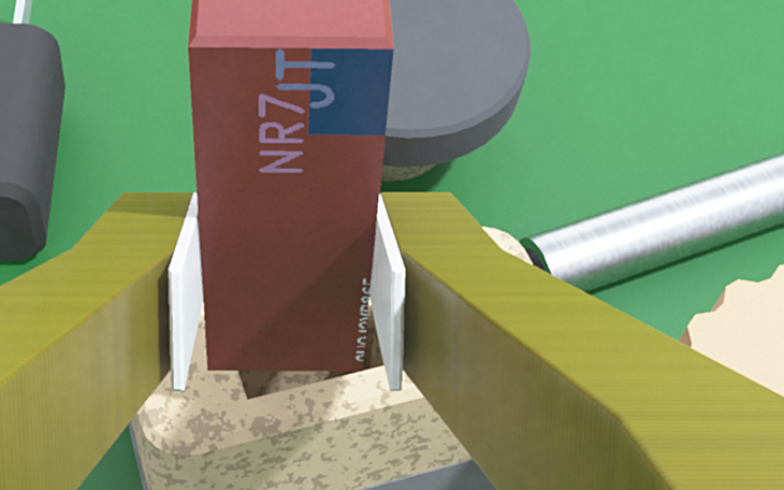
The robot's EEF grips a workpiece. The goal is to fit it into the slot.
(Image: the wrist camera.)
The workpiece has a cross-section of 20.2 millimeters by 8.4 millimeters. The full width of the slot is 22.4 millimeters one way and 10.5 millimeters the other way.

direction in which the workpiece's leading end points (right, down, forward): [-0.01, 0.69, 0.72]
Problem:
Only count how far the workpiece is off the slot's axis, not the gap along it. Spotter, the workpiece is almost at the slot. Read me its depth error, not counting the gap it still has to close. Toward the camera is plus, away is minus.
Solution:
+5 mm
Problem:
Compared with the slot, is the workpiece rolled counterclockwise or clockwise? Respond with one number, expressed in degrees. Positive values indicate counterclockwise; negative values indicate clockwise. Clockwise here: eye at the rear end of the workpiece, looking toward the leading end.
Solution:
-17
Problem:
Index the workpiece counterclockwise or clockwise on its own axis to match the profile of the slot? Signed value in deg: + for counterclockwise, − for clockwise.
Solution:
17
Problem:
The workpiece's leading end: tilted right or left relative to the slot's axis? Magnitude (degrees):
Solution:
0°
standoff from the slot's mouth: 8 mm
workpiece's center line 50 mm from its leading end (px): x=289, y=65
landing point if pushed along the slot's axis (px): x=284, y=381
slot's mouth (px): x=313, y=350
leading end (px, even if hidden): x=284, y=348
